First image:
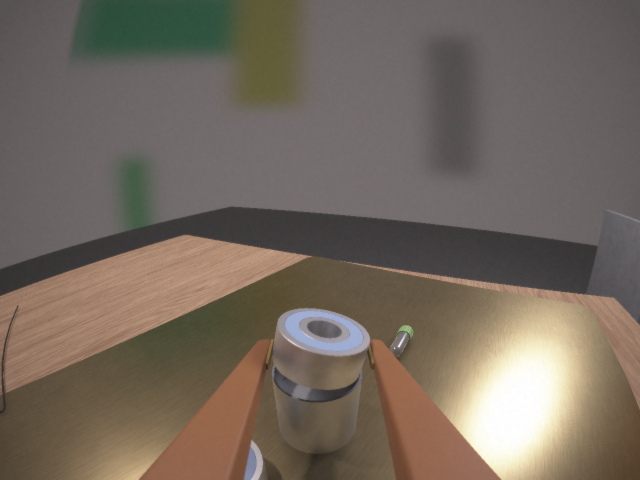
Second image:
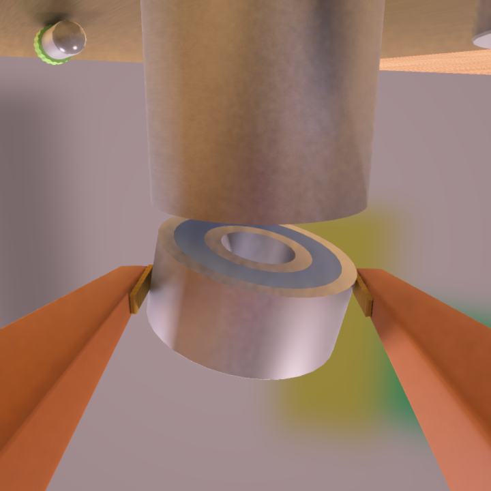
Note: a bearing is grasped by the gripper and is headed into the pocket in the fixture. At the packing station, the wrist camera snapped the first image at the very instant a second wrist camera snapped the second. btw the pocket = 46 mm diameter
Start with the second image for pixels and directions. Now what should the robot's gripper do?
Tilt the bearing's tail end 11.5 degrees to the right and 4.7 degrees toward the viewer, pivoting on its leading end. Move the bearing 4.3 mm away from the viewer. Then push it straight in.
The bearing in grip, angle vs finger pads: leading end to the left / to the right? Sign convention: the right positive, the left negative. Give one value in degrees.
11.4
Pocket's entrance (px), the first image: [317, 370]
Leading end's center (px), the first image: [316, 360]
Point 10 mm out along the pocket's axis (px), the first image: [316, 355]
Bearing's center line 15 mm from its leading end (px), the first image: [322, 336]
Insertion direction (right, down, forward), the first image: [0.00, 0.97, 0.26]
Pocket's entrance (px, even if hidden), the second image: [258, 198]
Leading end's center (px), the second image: [258, 246]
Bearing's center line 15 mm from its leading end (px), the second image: [245, 304]
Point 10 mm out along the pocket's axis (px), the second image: [258, 240]
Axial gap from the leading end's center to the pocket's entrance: 10.3 mm
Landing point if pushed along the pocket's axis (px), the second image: [259, 202]
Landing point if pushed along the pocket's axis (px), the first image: [316, 375]
